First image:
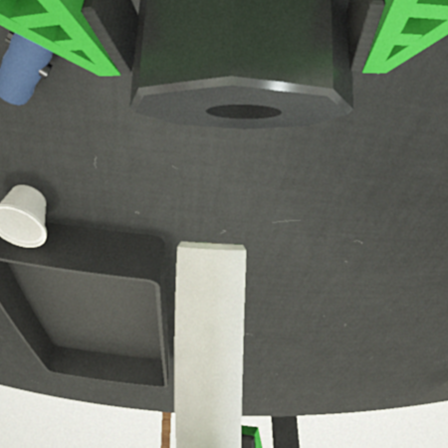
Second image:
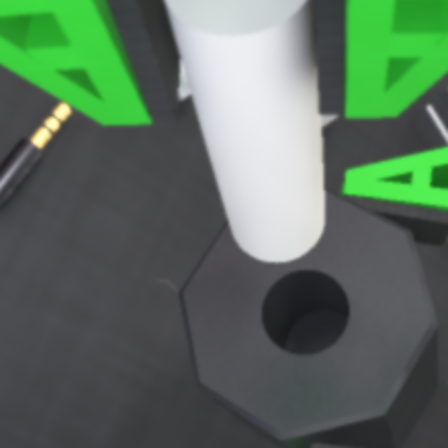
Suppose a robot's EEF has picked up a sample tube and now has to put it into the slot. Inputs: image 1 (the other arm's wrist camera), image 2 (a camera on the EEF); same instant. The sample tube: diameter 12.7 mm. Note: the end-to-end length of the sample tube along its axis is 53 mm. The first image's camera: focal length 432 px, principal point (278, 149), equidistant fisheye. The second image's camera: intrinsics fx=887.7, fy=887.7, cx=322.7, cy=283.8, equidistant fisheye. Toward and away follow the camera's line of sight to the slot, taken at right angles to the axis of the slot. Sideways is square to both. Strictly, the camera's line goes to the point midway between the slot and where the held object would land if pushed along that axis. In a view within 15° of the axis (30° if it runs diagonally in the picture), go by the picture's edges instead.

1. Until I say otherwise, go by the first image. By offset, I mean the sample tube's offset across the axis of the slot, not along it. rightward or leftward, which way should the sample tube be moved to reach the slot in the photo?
rightward

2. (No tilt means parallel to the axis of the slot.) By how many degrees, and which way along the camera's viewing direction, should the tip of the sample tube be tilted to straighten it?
6° toward the camera

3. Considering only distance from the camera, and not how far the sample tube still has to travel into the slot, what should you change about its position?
Move it closer to the camera

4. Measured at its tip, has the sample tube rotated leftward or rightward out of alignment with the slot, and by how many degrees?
Rightward, 2°

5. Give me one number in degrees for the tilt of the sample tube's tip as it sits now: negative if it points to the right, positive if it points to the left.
-2°
